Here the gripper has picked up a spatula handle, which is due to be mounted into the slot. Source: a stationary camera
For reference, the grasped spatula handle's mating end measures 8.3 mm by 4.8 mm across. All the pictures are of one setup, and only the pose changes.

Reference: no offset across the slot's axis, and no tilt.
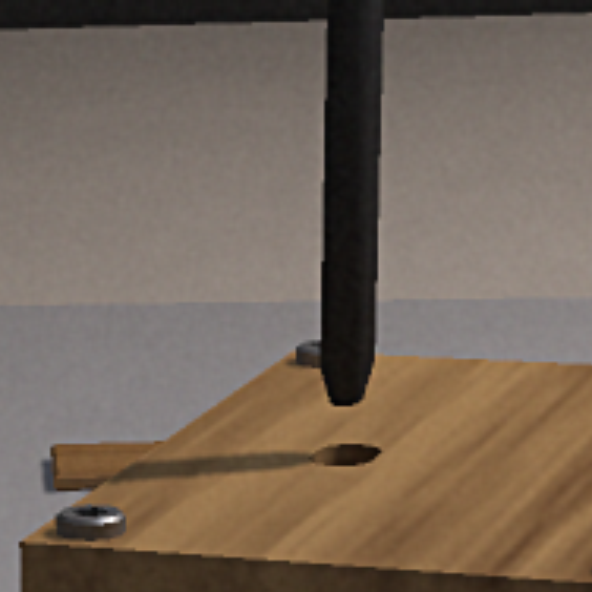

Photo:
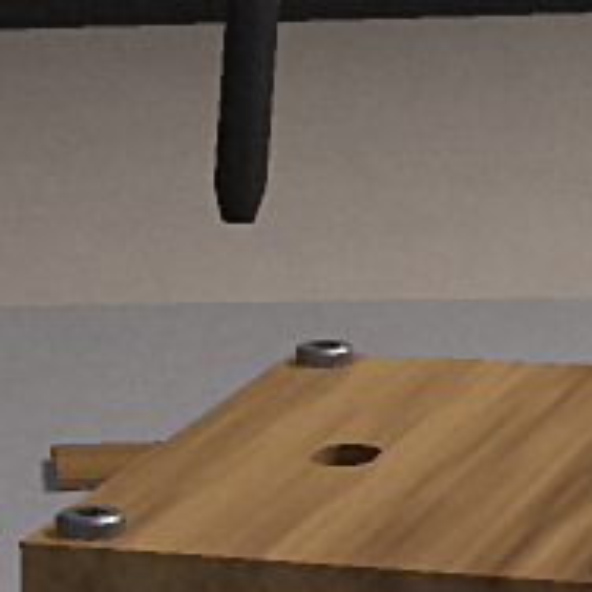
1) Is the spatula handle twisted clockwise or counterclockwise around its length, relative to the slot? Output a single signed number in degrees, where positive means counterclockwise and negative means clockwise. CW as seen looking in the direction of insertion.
0.0
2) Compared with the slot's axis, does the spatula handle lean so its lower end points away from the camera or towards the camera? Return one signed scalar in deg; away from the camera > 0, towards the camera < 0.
-12.5
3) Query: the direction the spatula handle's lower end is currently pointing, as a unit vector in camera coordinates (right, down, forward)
[-0.04, 0.99, 0.16]
